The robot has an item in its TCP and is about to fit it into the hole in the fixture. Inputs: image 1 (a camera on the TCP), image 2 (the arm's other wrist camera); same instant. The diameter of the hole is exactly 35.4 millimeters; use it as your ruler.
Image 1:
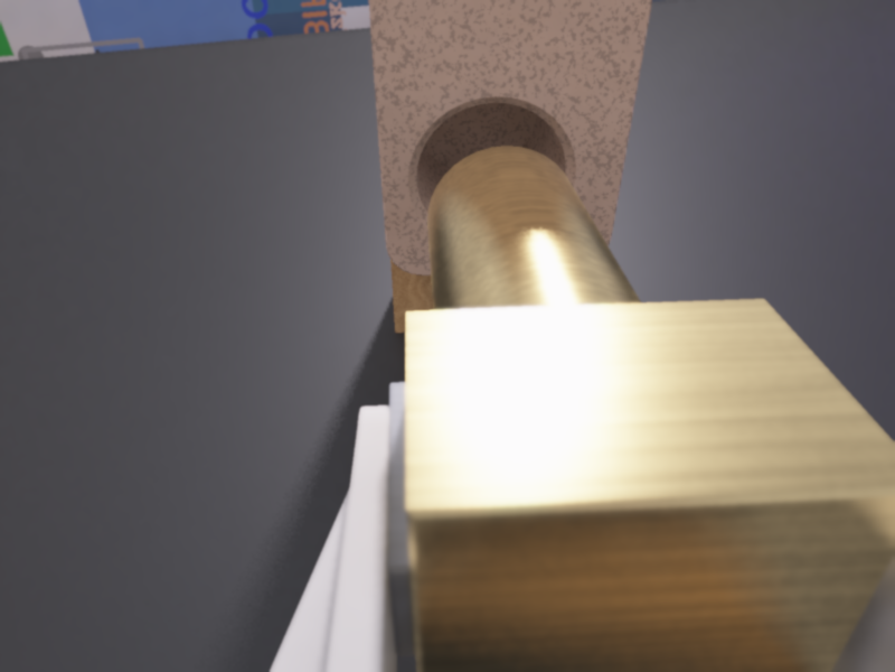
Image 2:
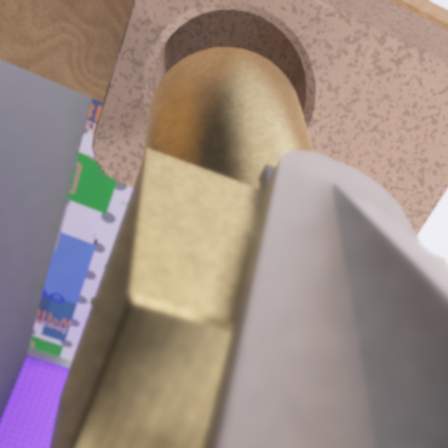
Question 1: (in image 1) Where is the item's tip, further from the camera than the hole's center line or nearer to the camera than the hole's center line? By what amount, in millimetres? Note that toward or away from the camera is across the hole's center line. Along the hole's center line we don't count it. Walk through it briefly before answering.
Image 1: tip at (501, 216), hole at (492, 181)
Image 2: tip at (225, 123), hole at (229, 95)
Let g be the gap along the axis, d the offset away from image 1's camera, and s the offset to the right in image 1
s ≈ 0.0 mm
In image 1 it looks 7.7 mm out along the axis: 0.45 g + 0.89 d = 7.7
In image 2 it looks 0.0 mm across the axis (right is positive): -1.0 d + 0.03 s = 0.0
Solving: g = 17.1 mm, d = 0.0 mm
Answer: 0.0 mm

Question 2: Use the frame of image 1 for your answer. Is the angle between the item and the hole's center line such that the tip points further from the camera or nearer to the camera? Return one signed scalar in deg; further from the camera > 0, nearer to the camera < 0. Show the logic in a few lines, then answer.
If it were straight, the item would be seen about 30° from end-on
It's seen about 24° from end-on
Its back end leans 30 - 24 = 6° nearer to the camera, so its tip points further from the camera
Answer: 6

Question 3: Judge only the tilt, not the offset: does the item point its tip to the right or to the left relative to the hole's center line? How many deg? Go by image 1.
Left, 1°
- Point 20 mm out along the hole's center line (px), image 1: (502, 223)
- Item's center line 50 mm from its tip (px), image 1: (542, 349)
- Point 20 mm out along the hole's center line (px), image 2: (224, 127)
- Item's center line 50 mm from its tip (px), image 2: (235, 250)
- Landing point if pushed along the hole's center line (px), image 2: (229, 95)
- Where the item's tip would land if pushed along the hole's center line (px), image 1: (492, 180)
